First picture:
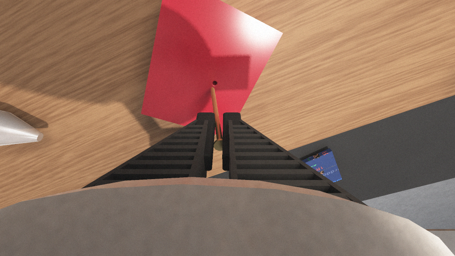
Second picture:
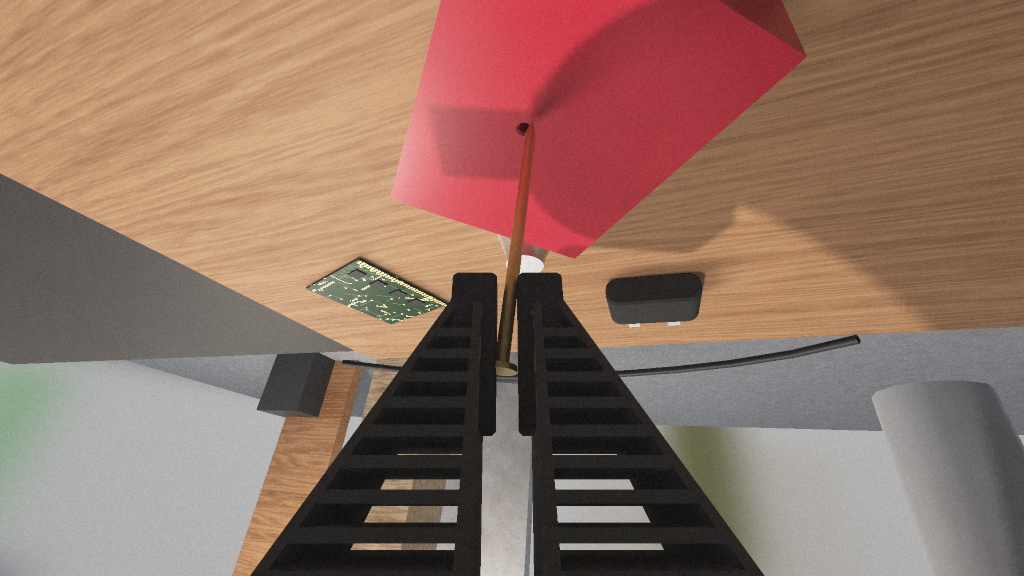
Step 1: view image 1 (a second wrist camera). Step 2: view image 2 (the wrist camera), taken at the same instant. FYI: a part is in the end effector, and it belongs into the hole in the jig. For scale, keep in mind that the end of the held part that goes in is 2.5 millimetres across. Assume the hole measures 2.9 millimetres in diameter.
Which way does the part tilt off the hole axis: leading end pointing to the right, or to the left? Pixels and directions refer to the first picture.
left
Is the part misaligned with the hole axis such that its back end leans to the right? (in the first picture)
yes
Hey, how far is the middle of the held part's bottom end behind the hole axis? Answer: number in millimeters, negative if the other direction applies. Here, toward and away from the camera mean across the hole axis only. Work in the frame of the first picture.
2.2
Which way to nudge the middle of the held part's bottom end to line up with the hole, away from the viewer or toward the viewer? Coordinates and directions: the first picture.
toward
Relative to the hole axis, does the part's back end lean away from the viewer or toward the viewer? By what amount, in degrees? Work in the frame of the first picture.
1° toward
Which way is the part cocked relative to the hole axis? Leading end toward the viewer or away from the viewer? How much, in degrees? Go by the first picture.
1° away
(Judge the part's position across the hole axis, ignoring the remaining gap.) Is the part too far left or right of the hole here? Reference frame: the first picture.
left
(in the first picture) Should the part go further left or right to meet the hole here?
right
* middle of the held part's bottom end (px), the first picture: (212, 87)
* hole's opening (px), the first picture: (214, 83)
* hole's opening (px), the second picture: (524, 129)
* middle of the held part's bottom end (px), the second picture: (532, 122)
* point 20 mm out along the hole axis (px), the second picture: (518, 193)
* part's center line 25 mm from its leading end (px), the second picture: (521, 207)
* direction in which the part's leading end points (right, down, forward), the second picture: [0.12, -0.88, 0.46]
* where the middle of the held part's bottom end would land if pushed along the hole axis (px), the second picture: (532, 121)
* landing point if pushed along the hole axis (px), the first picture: (212, 86)
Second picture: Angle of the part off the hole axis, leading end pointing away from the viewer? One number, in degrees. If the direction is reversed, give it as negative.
-1
